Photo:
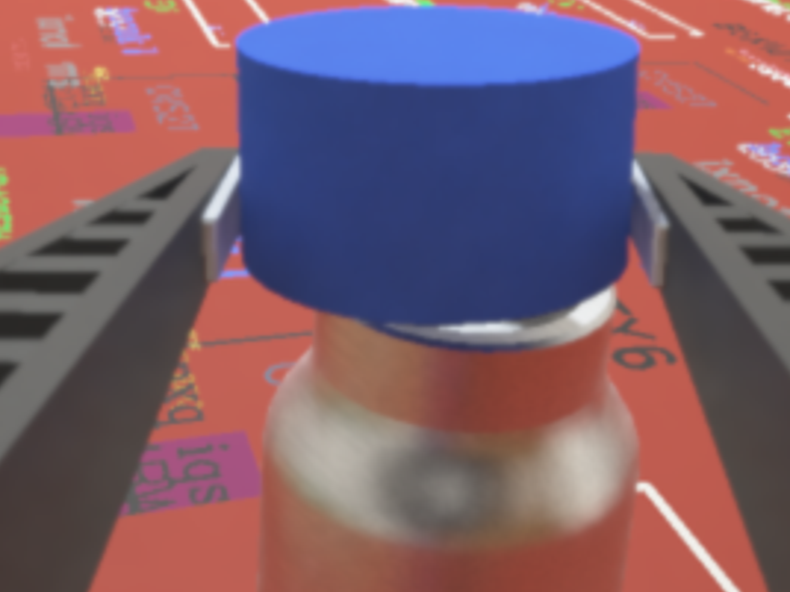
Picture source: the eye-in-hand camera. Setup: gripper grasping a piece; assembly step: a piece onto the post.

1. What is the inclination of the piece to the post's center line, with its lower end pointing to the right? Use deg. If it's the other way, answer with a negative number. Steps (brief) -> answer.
Lower end at (435, 248)
20 mm back along its center line: (437, 83)
If it were straight, that would be at (448, 87)
The difference has a component of 11.5 px to the left
At about 8.78 px/mm, that's 11.5 / 8.78 = 1.3 mm
Its top leans asin(1.3 / 20) = 4° that way, so its lower end points to the right
Answer: 4
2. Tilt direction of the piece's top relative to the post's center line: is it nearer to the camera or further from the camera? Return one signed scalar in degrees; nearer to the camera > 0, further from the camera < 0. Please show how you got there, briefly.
Lower end at (435, 248)
20 mm back along its center line: (437, 83)
If it were straight, that would be at (448, 87)
The difference has a component of 3.8 px further from the camera
At about 2.62 px/mm, that's 3.8 / 2.62 = 1.5 mm
Its top leans asin(1.5 / 20) = 4° that way, so its lower end points nearer to the camera
Answer: -4
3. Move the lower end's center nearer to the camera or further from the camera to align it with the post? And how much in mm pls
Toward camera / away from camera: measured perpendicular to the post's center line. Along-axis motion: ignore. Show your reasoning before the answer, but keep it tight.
Lower end at (435, 248), post at (467, 271)
Gap along the axis ≈ 11.4 mm
Pushed straight on, it lands at (428, 335)
Its miss has a component of 66.1 px nearer to the camera
Scale that way ≈ 3.6 px/mm
Offset = 66.1 / 3.6 = 18.4 mm
Answer: 18.4 mm further
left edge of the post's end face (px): (324, 259)
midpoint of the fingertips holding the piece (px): (436, 176)
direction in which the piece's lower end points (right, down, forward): [-0.02, 0.97, 0.23]
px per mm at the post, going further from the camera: 3.2
